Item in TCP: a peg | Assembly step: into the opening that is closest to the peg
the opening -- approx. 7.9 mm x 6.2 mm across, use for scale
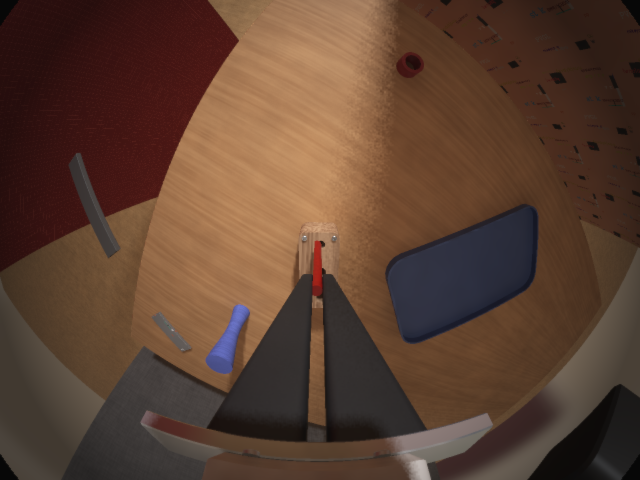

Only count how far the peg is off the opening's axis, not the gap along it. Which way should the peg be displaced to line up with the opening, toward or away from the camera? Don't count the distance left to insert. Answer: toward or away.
away
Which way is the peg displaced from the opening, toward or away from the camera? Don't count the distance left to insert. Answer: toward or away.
toward
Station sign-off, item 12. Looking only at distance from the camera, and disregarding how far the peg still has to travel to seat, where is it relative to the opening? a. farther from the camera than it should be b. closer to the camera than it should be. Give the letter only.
b
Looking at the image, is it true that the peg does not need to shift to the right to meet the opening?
No
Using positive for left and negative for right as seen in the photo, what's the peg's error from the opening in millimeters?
+3 mm
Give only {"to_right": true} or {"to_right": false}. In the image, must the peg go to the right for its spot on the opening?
{"to_right": true}
